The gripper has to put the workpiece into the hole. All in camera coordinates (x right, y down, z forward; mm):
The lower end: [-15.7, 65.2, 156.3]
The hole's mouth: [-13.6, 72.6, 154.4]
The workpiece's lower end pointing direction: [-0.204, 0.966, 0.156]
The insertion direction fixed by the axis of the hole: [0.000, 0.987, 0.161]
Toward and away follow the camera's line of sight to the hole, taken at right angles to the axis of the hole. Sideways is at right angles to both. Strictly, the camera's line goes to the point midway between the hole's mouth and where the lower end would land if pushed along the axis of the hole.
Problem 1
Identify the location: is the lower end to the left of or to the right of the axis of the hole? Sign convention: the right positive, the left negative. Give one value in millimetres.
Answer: -2
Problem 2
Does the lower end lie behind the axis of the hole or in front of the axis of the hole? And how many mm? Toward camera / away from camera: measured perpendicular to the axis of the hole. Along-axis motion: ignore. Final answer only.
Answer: Behind, 3 mm
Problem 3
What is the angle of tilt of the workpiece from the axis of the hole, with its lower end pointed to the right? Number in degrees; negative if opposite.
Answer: -12
